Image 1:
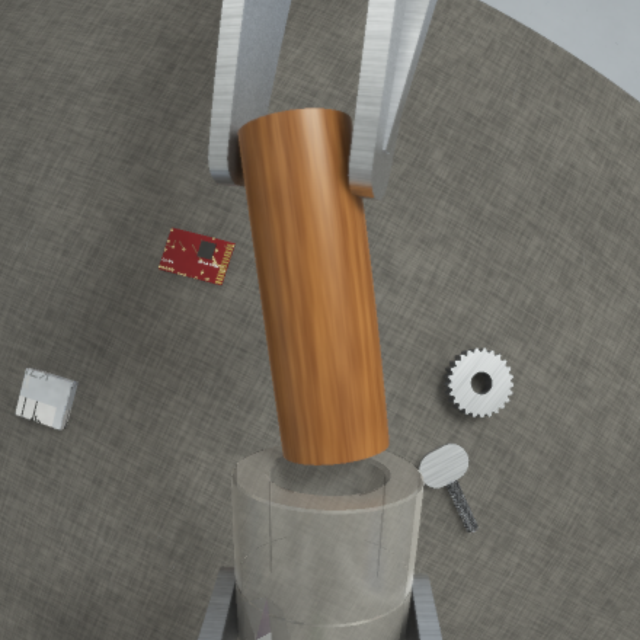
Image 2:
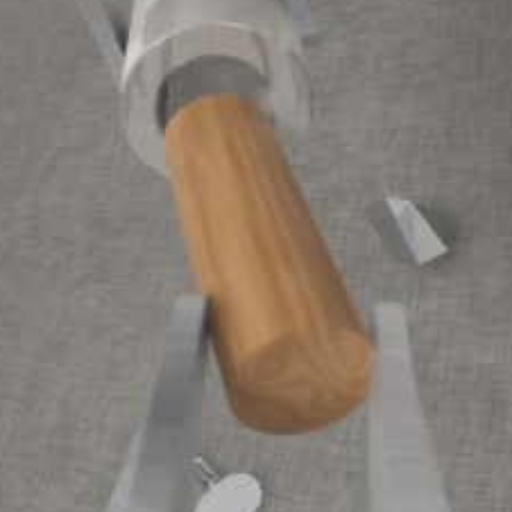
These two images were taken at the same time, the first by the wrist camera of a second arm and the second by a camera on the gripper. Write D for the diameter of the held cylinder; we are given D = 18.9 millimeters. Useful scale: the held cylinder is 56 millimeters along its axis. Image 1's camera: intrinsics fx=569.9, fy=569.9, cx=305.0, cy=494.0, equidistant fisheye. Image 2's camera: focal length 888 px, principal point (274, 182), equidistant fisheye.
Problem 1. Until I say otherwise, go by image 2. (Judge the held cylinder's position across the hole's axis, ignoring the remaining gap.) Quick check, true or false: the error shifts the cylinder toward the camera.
False
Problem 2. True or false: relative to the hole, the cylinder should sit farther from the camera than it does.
False
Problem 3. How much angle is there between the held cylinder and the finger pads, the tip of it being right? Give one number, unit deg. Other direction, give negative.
-16
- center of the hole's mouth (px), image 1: (327, 470)
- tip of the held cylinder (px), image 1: (336, 447)
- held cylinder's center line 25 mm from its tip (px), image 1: (318, 305)
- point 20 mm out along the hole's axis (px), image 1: (331, 354)
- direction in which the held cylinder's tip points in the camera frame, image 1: [0.13, 0.93, 0.35]
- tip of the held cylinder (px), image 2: (218, 142)
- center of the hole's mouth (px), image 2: (216, 110)
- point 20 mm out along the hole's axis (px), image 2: (220, 177)
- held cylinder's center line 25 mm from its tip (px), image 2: (249, 229)
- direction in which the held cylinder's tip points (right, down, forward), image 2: [-0.23, -0.55, 0.80]
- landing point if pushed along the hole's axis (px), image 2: (217, 133)
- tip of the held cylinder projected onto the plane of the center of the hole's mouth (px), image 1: (335, 462)
